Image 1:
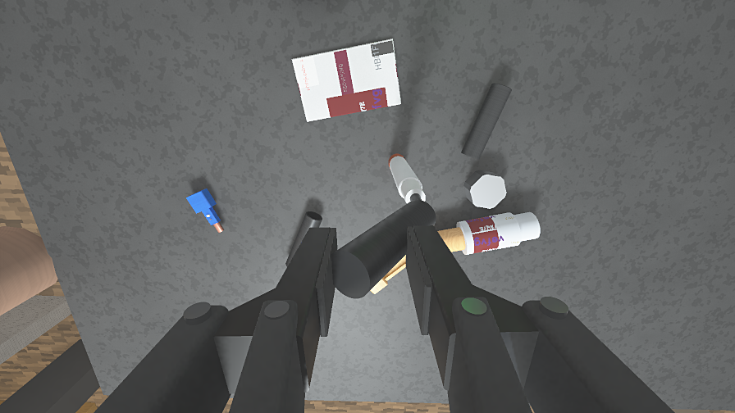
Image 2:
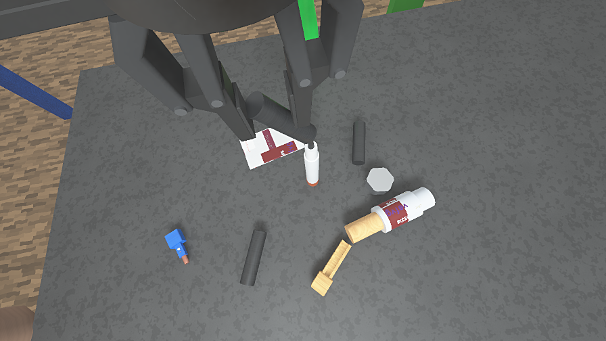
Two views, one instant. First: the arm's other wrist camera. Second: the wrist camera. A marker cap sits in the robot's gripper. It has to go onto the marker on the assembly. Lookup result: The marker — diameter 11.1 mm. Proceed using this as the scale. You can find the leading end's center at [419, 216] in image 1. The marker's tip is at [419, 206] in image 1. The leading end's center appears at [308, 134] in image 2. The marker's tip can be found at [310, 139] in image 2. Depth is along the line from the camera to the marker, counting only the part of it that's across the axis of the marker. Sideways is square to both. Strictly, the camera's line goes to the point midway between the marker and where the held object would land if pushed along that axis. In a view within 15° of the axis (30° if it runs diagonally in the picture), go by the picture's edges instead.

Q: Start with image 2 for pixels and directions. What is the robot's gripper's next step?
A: Tilt the marker cap's tail end 32° right and 6° away from the camera, pivoting on its leading end. Move the marker cap 1.7 mm right and 0.9 mm away from the camera. Then push it straight on.
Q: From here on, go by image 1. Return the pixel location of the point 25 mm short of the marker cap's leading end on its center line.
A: [392, 238]
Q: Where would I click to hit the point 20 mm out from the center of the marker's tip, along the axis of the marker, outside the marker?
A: [428, 223]
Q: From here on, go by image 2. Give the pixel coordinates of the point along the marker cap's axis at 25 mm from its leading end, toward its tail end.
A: [285, 122]
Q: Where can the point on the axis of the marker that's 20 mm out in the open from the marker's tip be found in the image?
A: [310, 125]
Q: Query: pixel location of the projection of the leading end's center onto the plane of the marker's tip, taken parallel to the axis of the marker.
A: [308, 141]
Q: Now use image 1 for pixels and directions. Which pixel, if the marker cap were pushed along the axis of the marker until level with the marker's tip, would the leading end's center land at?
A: [415, 207]
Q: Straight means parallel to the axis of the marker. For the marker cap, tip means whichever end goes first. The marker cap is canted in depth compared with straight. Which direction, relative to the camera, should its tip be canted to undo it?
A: Toward the camera
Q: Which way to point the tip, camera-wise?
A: Toward the camera.
